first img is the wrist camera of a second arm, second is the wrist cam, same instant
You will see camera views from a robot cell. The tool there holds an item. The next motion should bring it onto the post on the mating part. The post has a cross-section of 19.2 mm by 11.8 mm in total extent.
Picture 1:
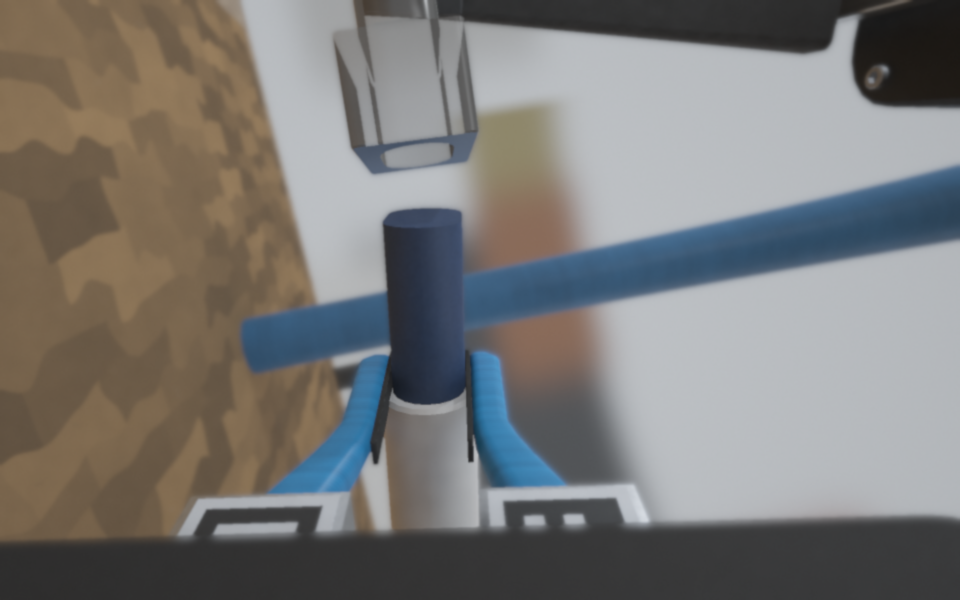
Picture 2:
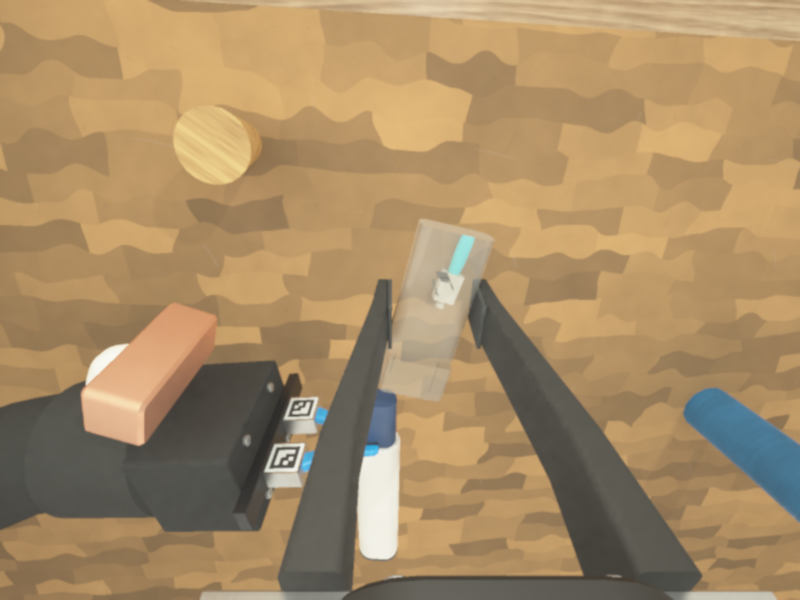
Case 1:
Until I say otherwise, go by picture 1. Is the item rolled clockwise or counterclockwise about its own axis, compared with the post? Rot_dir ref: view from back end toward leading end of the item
counterclockwise
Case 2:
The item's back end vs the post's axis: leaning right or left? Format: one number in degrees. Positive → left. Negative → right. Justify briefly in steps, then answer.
Leading end at (418, 156)
20 mm back along its center line: (400, 38)
If it were straight, that would be at (412, 29)
The difference has a component of 13.2 px left
At about 6.01 px/mm, that's 13.2 / 6.01 = 2.2 mm
Its back end leans asin(2.2 / 20) = 6° that way, so its leading end points right
=> +6
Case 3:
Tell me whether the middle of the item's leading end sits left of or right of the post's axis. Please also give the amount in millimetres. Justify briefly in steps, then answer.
Leading end at (418, 156), post at (423, 216)
Gap along the axis ≈ 8.2 mm
Pushed straight on, it lands at (420, 203)
Its miss has a component of 3.2 px left
Scale that way ≈ 6.02 px/mm
Offset = 3.2 / 6.02 = 0.5 mm
=> left, 0.5 mm
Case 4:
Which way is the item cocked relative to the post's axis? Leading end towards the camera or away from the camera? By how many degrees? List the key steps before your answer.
If it were straight, the item would be seen about 87° from end-on
It's seen about 101° from end-on
Its back end leans 101 - 87 = 14° away from the camera, so its leading end points towards the camera
=> towards, 14°
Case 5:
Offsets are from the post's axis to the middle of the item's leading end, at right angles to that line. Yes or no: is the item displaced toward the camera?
No
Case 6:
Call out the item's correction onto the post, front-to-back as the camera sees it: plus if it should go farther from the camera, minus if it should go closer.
-15.0 mm
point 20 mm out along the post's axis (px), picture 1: (418, 75)
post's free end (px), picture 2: (375, 397)
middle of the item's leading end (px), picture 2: (408, 383)
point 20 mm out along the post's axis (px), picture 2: (375, 363)
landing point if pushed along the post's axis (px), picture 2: (408, 396)
